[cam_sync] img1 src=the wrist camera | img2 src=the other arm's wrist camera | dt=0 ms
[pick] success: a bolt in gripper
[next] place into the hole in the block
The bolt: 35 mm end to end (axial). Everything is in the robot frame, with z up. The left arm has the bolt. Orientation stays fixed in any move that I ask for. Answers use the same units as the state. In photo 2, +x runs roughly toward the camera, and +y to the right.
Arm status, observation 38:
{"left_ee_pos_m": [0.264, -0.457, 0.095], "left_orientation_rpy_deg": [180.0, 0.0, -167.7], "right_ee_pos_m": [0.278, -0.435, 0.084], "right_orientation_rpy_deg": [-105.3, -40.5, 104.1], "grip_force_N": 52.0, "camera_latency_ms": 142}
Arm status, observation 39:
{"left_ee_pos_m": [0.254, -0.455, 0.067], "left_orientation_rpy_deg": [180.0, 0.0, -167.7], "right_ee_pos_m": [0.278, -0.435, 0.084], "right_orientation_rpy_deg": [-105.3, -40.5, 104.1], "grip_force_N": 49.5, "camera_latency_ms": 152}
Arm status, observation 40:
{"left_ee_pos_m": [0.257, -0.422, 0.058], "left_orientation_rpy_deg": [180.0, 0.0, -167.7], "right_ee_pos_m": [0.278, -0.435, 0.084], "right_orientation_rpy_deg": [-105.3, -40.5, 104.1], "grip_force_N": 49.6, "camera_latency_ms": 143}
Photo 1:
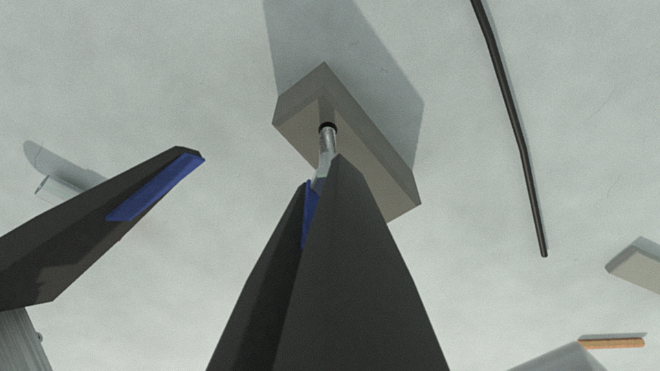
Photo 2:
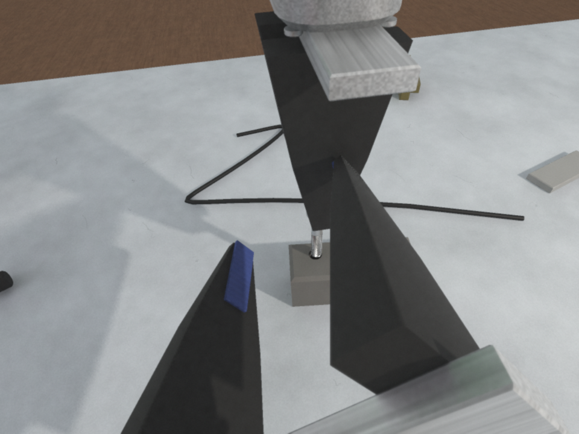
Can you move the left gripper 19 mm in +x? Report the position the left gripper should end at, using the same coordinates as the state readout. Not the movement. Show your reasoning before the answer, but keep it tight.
Now at [0.257, -0.422, 0.058]
Move by [0.019, 0.000, 0.000]
x: 0.257 + 0.019 = 0.276
y: -0.422 + 0.000 = -0.422
z: 0.058 + 0.000 = 0.058
Final answer: [0.276, -0.422, 0.058]
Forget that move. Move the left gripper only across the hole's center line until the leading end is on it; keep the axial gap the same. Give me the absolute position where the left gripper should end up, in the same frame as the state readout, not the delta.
[0.257, -0.423, 0.058]
